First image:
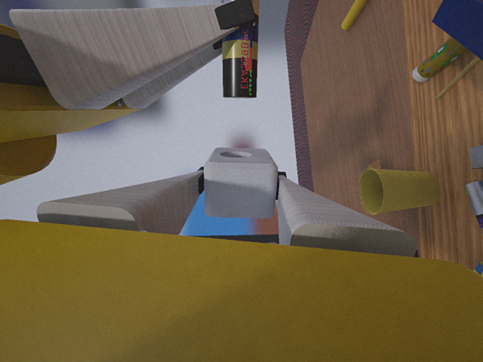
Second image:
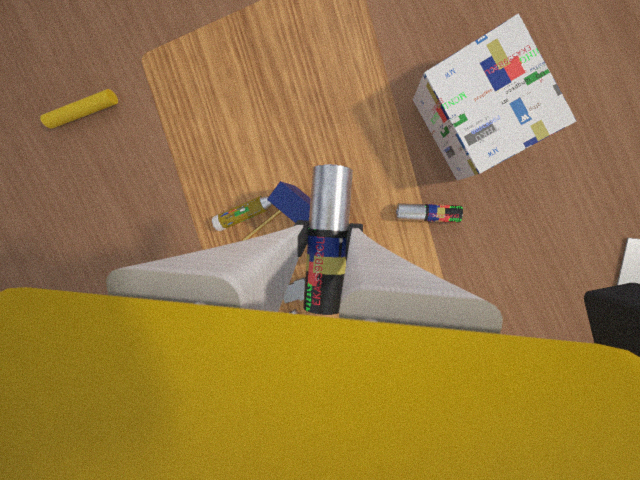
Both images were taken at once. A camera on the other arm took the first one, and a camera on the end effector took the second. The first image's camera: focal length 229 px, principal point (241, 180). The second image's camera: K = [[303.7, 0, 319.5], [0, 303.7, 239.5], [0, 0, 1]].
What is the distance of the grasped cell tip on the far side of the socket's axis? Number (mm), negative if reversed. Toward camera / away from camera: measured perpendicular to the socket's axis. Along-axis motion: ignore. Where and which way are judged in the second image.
1
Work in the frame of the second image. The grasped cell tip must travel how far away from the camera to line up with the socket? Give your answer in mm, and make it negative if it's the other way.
-1
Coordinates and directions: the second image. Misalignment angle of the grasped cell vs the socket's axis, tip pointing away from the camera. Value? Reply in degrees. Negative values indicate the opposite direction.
1
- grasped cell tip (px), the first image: (239, 97)
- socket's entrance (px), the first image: (236, 154)
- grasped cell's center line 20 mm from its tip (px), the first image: (240, 56)
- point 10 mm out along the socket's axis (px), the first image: (236, 136)
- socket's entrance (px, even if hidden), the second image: (320, 376)
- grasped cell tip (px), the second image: (322, 309)
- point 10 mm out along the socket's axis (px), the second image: (321, 355)
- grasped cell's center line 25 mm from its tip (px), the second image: (326, 256)
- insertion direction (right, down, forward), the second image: [-0.06, 1.00, 0.03]
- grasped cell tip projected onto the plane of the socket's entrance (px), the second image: (318, 375)
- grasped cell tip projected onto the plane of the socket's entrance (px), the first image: (238, 154)
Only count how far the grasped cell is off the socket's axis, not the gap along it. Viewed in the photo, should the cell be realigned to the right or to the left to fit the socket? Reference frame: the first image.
Left
